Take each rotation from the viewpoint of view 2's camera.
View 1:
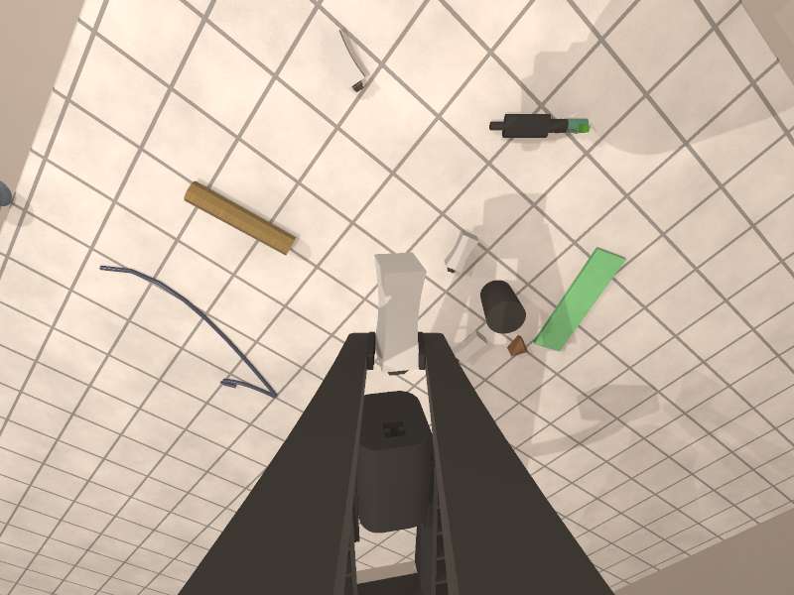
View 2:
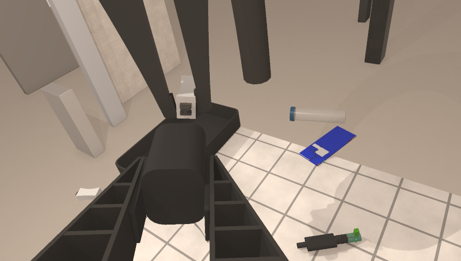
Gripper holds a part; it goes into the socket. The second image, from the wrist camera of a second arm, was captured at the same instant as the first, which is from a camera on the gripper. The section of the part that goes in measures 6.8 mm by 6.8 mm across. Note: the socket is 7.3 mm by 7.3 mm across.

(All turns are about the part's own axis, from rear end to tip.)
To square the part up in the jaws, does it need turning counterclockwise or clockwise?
Counterclockwise
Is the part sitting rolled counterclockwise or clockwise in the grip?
Clockwise
